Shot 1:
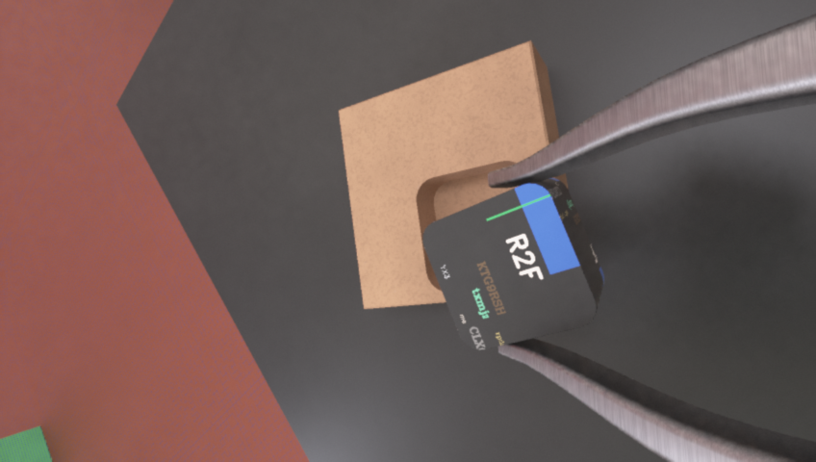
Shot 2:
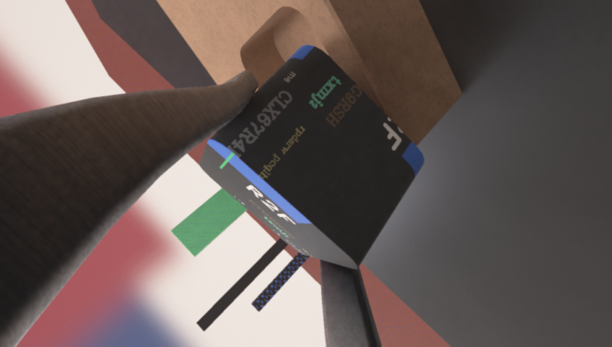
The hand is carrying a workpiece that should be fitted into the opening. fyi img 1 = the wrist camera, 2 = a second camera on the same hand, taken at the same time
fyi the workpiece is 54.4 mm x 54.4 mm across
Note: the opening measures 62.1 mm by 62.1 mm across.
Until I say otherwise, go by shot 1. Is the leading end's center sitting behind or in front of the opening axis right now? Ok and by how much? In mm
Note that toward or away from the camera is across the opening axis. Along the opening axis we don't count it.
in front, 27.8 mm

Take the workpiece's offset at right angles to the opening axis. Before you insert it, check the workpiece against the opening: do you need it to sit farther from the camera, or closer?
Farther
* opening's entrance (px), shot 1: [474, 228]

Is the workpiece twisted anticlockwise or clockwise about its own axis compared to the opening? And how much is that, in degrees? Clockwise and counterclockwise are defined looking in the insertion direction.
anticlockwise, 11 deg

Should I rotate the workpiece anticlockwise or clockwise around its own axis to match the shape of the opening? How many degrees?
clockwise, 11 deg
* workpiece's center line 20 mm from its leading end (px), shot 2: [302, 166]
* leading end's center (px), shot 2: [333, 127]
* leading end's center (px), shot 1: [525, 250]
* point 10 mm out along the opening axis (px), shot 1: [467, 228]

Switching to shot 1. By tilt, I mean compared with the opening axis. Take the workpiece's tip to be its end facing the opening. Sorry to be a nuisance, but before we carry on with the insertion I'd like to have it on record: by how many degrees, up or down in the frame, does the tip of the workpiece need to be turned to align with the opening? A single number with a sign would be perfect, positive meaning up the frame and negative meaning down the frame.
-9°

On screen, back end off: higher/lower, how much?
Lower, 9°
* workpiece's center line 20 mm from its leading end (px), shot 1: [514, 260]
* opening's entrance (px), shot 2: [298, 93]

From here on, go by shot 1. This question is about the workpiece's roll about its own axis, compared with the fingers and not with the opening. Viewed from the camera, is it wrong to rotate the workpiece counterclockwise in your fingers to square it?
Yes
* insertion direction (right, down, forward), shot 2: [0.67, -0.62, 0.41]
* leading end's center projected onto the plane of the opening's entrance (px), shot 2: [353, 109]
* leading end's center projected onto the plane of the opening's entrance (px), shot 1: [531, 249]
